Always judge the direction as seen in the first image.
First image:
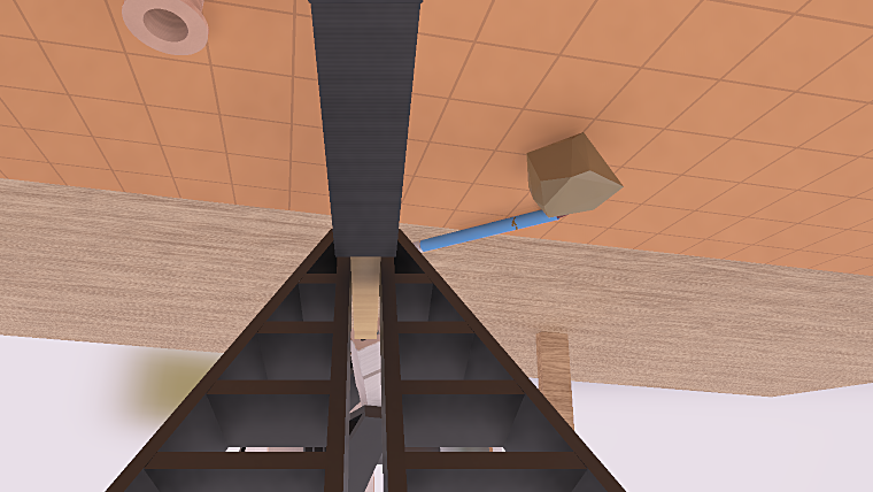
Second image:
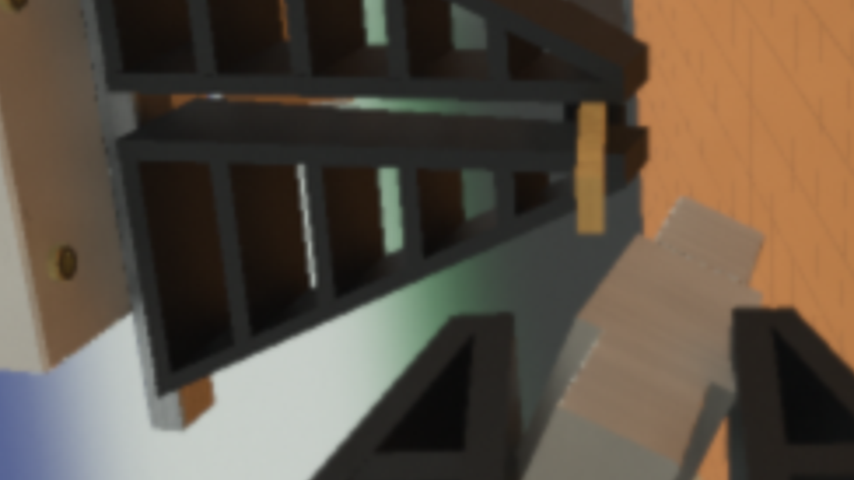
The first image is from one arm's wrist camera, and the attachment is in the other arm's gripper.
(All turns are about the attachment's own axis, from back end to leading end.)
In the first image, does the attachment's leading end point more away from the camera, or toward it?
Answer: toward
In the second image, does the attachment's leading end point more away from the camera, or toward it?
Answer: away
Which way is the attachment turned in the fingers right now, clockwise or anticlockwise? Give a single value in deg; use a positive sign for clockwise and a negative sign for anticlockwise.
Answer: -24.9
